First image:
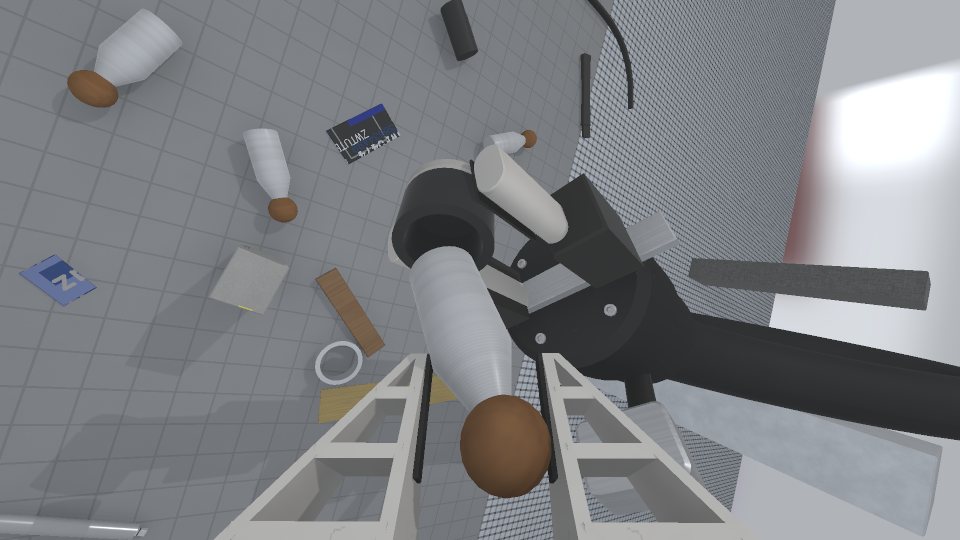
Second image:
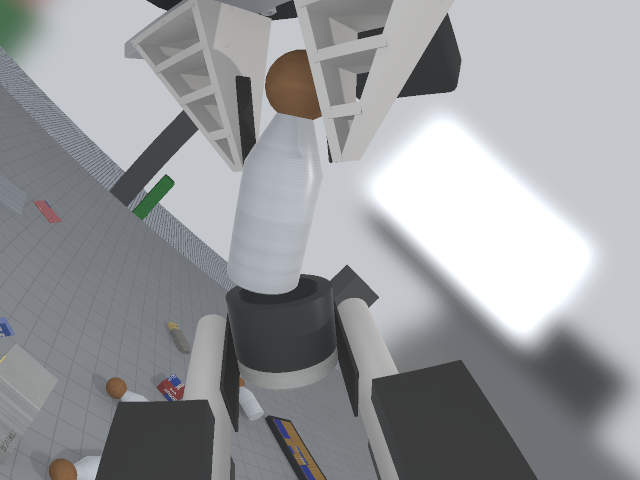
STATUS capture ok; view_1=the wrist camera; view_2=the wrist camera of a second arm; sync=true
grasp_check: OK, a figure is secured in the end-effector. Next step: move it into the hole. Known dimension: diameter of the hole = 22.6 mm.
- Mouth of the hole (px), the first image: (443, 245)
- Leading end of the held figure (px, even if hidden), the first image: (442, 271)
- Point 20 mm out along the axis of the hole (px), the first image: (435, 301)
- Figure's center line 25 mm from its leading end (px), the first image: (468, 341)
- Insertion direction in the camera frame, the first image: [0.02, -0.73, 0.68]
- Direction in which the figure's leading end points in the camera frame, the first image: [-0.32, -0.66, 0.68]
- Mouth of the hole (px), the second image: (278, 289)
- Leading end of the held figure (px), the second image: (262, 276)
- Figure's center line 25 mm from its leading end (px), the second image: (280, 183)
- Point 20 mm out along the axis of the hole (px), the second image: (269, 216)
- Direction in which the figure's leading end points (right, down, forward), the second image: [-0.22, 0.92, 0.33]
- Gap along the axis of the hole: 5.1 mm
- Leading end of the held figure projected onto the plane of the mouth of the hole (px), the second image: (265, 295)
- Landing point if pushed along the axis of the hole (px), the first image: (443, 258)
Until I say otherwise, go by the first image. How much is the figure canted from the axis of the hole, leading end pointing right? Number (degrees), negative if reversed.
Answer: -19
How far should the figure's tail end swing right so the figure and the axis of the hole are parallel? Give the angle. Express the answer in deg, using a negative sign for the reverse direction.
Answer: -19
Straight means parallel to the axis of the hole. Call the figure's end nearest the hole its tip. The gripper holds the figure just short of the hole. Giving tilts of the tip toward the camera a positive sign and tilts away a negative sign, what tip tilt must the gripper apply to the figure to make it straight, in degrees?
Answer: +7°
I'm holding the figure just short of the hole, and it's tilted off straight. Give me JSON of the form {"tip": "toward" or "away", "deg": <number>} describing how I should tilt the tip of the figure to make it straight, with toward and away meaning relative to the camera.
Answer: {"tip": "toward", "deg": 7}
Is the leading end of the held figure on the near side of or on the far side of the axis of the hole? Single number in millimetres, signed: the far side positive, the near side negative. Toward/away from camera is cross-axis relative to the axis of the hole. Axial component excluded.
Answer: +5.1
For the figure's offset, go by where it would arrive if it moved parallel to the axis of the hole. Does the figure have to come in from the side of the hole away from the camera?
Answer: Yes
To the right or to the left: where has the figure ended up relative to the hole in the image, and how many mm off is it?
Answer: To the right, 0.6 mm
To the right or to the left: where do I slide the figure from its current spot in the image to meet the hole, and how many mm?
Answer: To the left, 0.6 mm
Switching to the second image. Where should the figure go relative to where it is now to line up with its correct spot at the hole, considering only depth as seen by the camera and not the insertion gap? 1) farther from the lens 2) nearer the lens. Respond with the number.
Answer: 1
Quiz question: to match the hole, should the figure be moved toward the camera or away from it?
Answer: Away from it
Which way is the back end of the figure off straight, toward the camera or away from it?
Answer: Toward the camera, by 12°.
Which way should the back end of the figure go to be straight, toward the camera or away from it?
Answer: Away from the camera, by 12°.
